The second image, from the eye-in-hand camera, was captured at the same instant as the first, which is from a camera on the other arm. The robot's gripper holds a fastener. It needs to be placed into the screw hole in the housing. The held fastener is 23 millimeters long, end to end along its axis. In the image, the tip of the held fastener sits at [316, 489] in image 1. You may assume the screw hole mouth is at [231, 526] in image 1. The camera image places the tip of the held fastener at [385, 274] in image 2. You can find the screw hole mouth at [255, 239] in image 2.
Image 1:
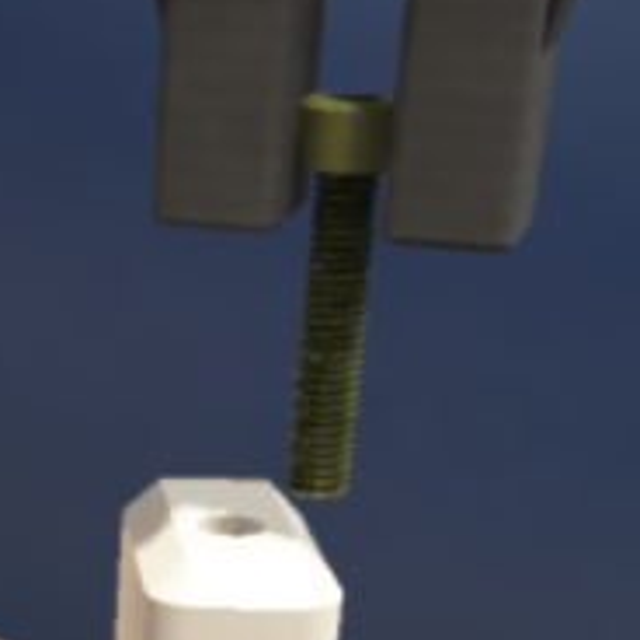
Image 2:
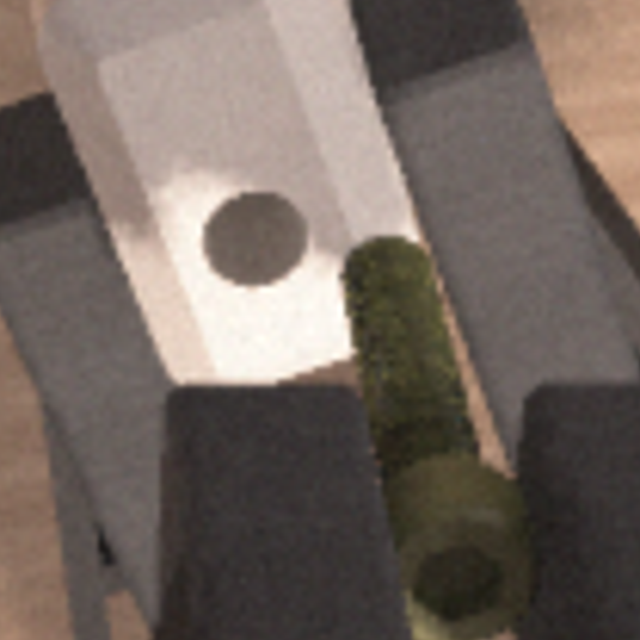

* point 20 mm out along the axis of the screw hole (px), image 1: [257, 203]
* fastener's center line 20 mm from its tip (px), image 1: [349, 156]
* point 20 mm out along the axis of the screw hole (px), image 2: [299, 491]
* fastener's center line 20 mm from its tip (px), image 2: [446, 534]
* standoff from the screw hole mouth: 3.1 mm
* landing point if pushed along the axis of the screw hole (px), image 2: [377, 239]
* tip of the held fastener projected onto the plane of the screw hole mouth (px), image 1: [311, 536]
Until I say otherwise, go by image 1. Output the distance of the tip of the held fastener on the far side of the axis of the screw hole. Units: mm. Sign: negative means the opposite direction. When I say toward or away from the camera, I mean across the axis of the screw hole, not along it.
-1.0
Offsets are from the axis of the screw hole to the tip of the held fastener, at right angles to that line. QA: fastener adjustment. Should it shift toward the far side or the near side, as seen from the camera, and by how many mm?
Far side, 1.0 mm
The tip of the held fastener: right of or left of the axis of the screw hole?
right
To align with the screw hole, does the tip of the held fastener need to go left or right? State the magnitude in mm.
left, 5.1 mm
